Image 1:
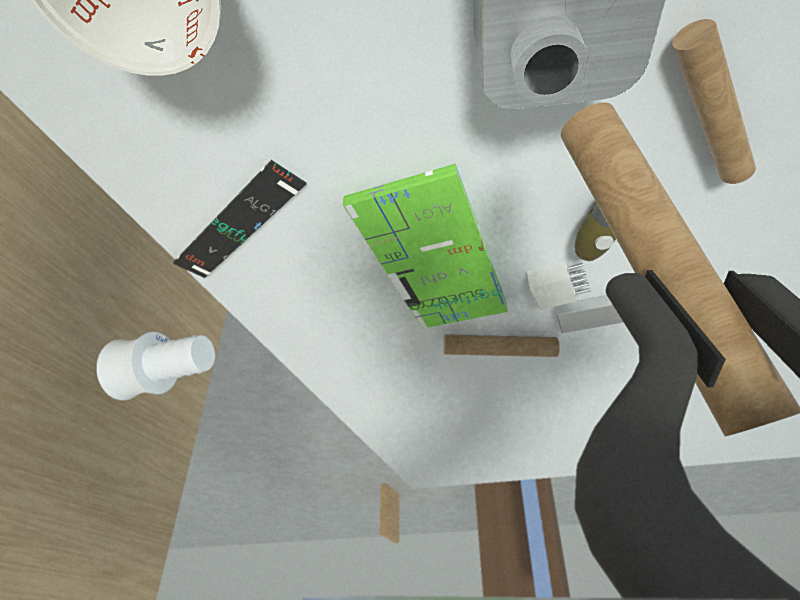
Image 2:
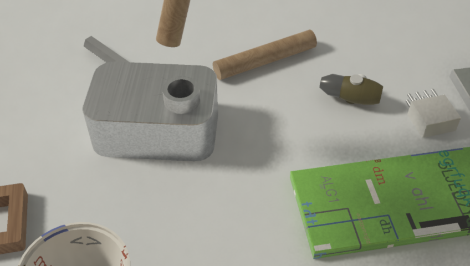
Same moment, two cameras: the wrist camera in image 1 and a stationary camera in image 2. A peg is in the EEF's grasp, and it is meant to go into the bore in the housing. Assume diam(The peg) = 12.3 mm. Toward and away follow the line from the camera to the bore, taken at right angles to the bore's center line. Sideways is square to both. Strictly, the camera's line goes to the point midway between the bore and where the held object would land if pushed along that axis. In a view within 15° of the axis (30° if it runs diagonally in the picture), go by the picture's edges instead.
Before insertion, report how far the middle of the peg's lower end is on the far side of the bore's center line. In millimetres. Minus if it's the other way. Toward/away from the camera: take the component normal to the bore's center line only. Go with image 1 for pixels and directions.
-3.3
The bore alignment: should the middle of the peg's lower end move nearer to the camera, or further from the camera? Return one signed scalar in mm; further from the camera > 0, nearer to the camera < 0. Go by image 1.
3.3
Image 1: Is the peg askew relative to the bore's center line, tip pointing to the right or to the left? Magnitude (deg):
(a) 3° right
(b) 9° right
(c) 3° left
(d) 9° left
d
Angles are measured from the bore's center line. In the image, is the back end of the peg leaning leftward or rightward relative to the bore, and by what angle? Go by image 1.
Rightward, 9°
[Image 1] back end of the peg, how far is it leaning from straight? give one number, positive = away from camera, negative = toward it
+19°
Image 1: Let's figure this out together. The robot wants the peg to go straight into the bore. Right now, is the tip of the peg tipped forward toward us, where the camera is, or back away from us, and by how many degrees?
Forward toward us, 19 degrees.
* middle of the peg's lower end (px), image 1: [587, 123]
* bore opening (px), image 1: [551, 70]
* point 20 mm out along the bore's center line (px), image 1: [565, 116]
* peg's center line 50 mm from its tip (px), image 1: [704, 325]
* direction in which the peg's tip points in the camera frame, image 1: [-0.29, -0.87, 0.40]
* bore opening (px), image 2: [180, 88]
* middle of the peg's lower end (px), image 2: [168, 41]
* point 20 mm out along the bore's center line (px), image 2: [178, 59]
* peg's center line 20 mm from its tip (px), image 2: [176, 3]
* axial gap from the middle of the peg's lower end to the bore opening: 29.7 mm
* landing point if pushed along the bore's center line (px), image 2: [172, 84]
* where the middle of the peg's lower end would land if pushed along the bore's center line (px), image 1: [562, 53]
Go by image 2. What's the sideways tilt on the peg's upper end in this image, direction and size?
Right, 16°
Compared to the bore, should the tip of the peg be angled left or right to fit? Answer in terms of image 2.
Right.
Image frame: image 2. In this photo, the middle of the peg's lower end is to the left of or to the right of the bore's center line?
left
